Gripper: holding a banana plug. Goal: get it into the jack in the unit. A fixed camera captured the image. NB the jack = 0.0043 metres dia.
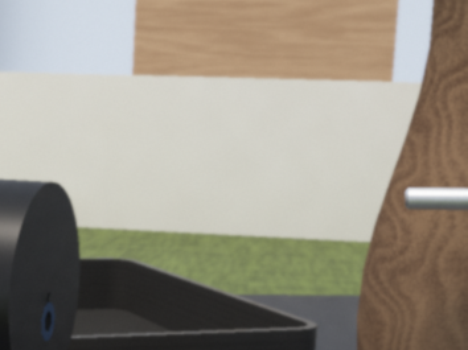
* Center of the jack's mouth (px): [48, 321]
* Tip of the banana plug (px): [405, 198]
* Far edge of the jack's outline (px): [51, 321]
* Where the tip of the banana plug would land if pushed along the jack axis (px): [50, 179]
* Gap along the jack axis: 67 mm
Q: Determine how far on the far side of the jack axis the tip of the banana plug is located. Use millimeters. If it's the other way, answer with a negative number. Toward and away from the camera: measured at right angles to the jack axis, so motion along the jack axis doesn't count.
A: -5
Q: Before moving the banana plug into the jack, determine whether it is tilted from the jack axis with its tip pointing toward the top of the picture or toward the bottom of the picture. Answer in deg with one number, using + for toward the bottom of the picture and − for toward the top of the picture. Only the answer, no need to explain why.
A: 2.5
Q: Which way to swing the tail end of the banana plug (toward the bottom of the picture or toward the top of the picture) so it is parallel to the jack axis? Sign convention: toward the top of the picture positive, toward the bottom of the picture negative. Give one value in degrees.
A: -2.5
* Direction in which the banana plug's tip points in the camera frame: [-0.95, -0.04, 0.32]
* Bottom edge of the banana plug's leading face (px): [405, 206]
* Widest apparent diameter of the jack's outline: 21 px
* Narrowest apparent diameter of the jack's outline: 7 px
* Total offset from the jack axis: 29 mm
